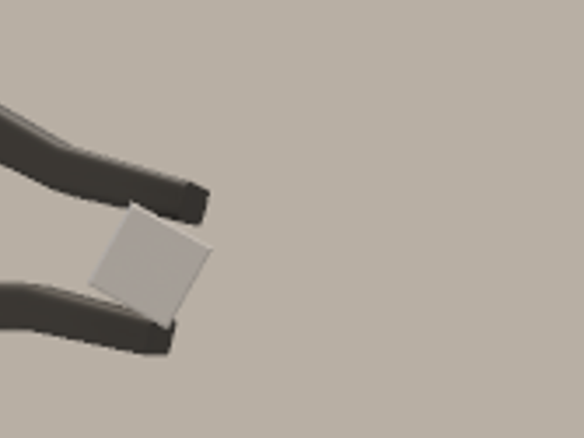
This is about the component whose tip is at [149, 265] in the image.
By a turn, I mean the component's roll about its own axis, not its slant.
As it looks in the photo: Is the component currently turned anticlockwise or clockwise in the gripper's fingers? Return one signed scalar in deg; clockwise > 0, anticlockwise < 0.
15
